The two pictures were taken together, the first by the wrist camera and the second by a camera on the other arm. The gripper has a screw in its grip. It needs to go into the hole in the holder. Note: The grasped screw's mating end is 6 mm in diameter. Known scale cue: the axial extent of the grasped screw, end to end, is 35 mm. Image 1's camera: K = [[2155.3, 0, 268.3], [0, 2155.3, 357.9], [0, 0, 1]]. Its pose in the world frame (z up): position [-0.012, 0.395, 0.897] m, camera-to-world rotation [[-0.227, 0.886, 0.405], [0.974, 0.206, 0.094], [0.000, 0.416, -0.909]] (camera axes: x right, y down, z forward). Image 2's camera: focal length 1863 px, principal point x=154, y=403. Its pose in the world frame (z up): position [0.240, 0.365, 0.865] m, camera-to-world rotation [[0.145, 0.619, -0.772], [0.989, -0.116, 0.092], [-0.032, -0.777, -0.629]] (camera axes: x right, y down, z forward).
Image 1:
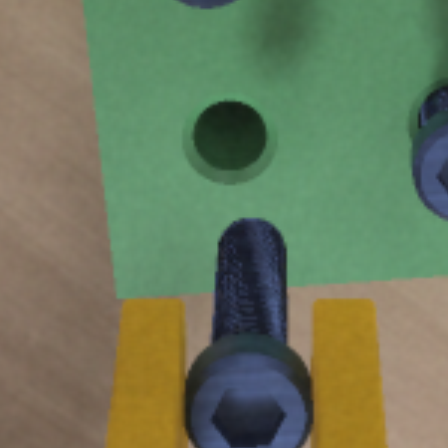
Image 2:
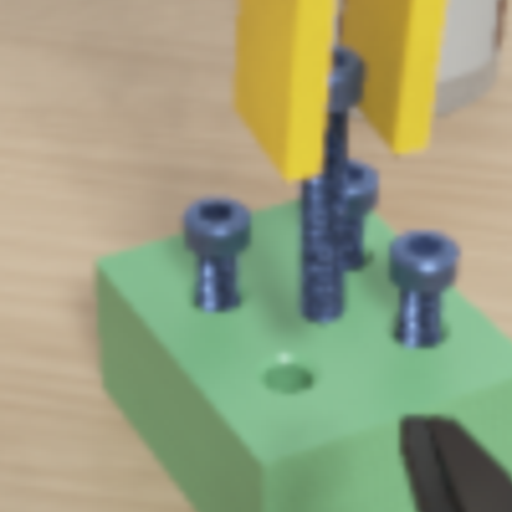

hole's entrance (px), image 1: x=229, y=139
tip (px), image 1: x=251, y=248
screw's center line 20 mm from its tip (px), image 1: x=249, y=336
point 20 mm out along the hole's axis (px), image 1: x=225, y=218
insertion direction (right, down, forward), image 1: [0.00, -0.42, 0.91]
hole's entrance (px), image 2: x=288, y=373
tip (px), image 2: x=321, y=311
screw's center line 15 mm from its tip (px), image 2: x=322, y=210
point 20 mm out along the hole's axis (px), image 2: x=290, y=248
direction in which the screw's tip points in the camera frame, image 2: [0.04, 0.80, 0.60]
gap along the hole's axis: 13 mm
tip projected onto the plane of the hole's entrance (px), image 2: x=319, y=392
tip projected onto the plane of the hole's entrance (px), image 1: x=252, y=195
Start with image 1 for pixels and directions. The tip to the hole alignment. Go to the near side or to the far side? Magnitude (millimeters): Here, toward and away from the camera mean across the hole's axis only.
near side, 5 mm
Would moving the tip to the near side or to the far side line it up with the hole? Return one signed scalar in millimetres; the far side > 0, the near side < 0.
-5
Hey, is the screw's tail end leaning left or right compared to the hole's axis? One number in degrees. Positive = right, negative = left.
0
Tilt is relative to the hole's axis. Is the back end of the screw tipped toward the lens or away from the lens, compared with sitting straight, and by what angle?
Toward the lens, 2°
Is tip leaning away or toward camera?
away
